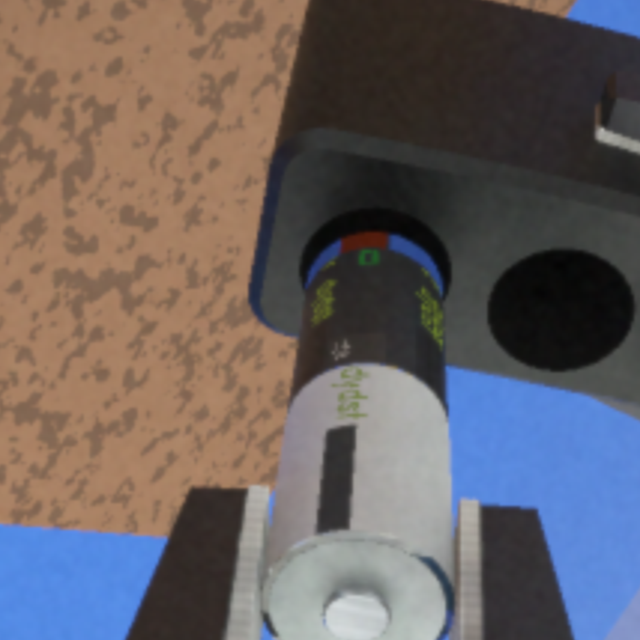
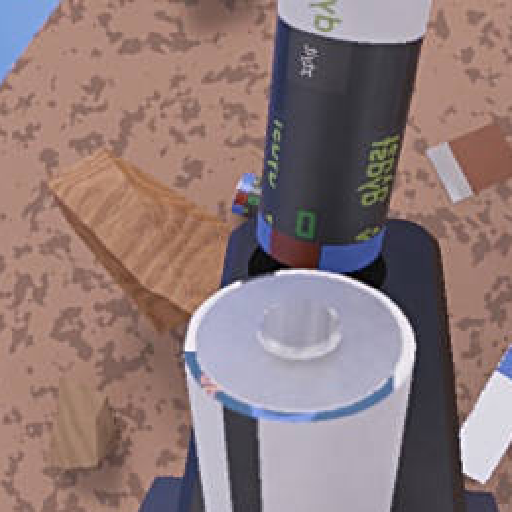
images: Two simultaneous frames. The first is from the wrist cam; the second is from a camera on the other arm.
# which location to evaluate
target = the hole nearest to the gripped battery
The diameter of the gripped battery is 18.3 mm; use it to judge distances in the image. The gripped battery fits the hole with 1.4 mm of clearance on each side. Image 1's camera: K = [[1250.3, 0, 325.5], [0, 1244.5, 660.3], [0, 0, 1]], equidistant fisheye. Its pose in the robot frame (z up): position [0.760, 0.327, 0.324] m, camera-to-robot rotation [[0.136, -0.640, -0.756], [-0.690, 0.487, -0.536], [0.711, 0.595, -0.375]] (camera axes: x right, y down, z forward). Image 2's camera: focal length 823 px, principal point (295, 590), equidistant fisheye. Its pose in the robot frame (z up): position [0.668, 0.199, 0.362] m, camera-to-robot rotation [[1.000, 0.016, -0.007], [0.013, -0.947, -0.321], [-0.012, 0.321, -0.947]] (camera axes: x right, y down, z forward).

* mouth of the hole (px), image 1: (375, 273)
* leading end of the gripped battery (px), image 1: (374, 292)
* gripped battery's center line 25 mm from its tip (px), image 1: (369, 386)
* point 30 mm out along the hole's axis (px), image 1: (367, 403)
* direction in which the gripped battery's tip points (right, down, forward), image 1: [0.06, -0.69, 0.72]
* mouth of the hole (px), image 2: (317, 266)
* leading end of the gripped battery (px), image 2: (318, 239)
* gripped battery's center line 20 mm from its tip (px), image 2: (336, 121)
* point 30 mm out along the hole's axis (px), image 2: (321, 88)
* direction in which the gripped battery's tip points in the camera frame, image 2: [-0.10, 0.51, 0.85]
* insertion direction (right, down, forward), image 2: [0.00, 0.51, 0.86]
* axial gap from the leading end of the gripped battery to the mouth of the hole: 5.1 mm
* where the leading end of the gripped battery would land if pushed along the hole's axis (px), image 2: (318, 266)
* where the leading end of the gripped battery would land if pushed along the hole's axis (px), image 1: (375, 272)
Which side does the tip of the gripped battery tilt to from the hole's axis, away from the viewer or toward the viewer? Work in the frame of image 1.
away
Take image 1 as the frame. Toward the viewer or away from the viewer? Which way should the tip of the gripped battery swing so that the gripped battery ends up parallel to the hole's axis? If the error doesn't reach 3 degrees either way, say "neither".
toward
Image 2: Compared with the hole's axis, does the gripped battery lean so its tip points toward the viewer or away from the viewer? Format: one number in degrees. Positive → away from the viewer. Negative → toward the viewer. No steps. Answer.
0
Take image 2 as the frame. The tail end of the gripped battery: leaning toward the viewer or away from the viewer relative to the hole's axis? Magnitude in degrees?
0 degrees
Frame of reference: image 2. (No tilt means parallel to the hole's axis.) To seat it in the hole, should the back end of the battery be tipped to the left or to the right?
left
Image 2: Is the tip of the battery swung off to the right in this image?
No.
